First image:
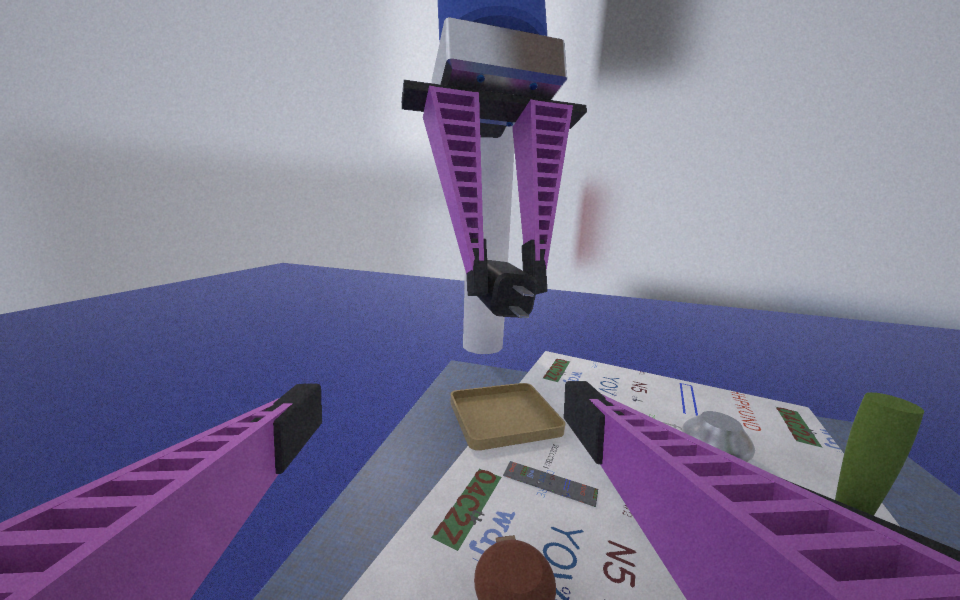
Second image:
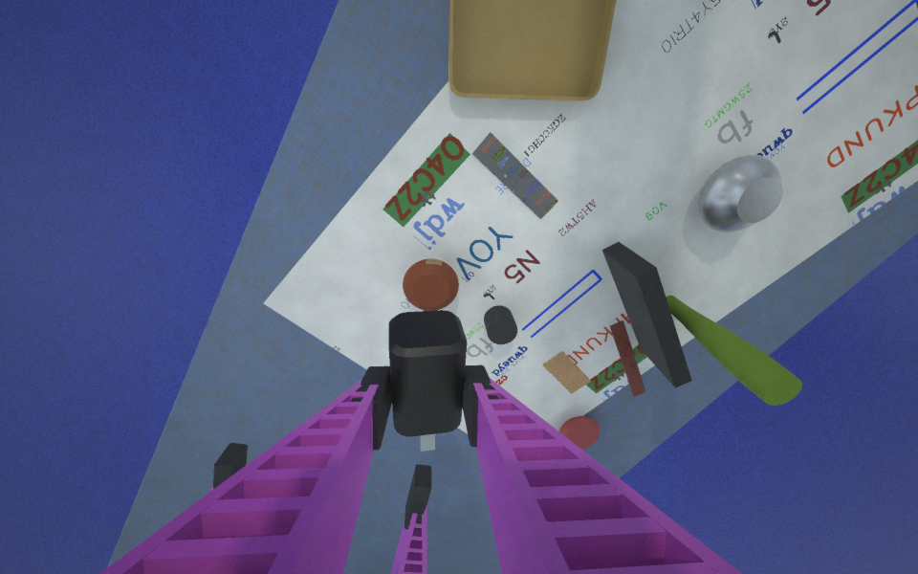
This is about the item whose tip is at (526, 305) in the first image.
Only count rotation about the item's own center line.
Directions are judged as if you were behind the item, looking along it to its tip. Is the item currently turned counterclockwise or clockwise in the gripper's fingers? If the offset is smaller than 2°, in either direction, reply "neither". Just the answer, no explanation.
counterclockwise
